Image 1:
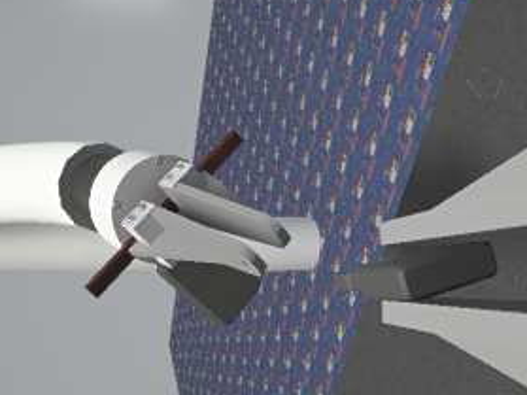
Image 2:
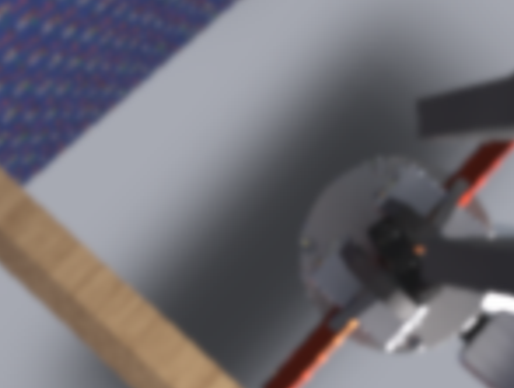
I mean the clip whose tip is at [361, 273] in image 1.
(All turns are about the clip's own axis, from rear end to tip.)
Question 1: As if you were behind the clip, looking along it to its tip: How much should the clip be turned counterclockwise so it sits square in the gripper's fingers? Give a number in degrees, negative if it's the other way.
-15

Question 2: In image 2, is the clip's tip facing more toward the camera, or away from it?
toward
